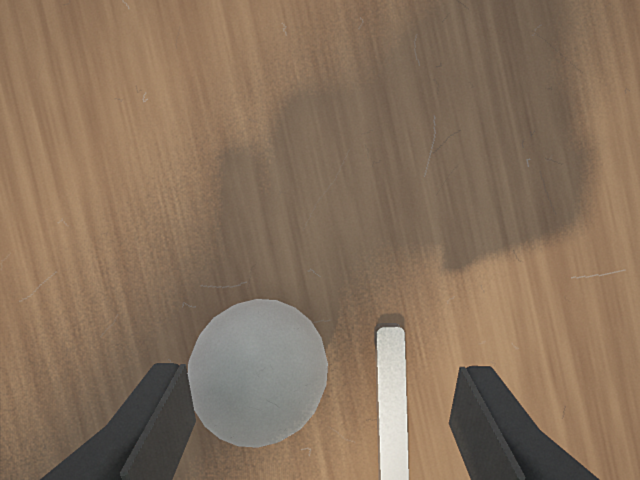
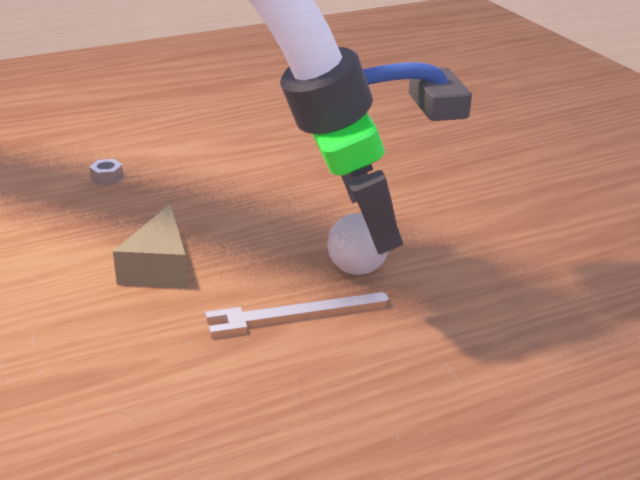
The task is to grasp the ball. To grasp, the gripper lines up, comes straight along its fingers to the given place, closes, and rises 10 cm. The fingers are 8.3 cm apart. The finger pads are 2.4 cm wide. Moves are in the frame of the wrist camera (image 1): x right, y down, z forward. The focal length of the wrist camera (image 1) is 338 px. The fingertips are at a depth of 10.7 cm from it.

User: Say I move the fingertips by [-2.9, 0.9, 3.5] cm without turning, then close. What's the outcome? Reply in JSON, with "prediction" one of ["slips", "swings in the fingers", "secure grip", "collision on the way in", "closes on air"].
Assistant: {"prediction": "secure grip"}

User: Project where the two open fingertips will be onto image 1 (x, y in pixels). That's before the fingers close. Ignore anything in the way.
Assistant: [153, 375] and [350, 377]

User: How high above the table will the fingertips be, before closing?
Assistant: 3.5 cm

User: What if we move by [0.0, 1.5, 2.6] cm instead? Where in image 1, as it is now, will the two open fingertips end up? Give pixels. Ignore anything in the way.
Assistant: [217, 399] and [426, 401]

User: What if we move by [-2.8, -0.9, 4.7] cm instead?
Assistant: [169, 327] and [350, 328]
